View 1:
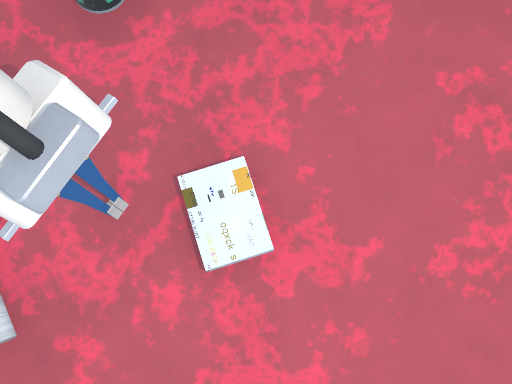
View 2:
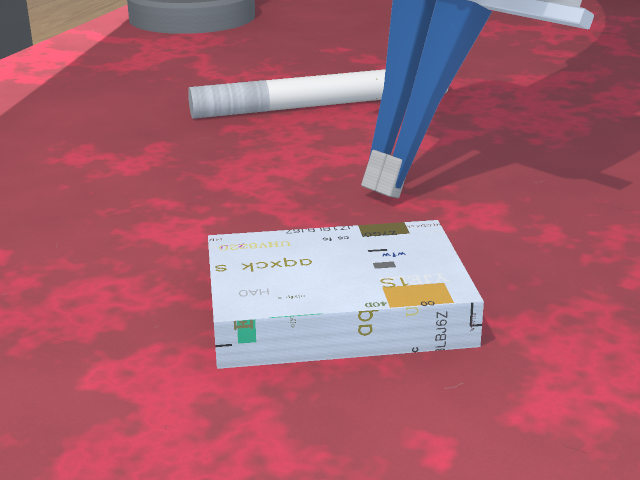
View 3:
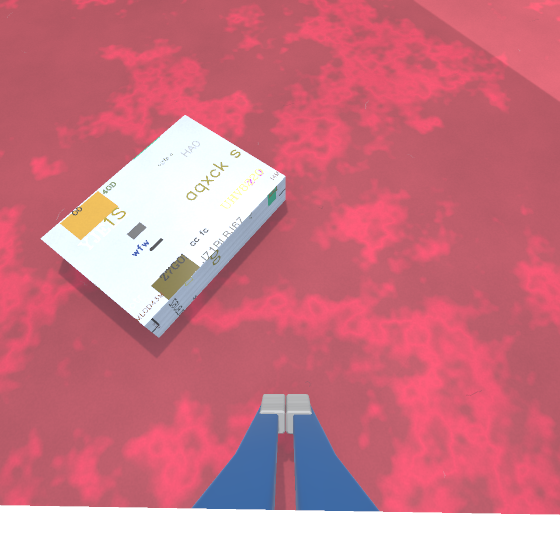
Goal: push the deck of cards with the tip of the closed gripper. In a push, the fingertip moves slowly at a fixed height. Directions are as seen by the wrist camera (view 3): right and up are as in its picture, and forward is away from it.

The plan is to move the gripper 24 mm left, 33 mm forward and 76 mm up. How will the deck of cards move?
It slides, and turns counterclockwise by about 25° (seen from above).

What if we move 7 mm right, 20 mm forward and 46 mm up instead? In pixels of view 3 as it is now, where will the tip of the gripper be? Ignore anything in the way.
(301, 277)

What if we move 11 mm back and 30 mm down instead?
(286, 503)

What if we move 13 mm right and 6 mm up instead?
(321, 386)

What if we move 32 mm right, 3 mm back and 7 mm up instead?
(377, 386)
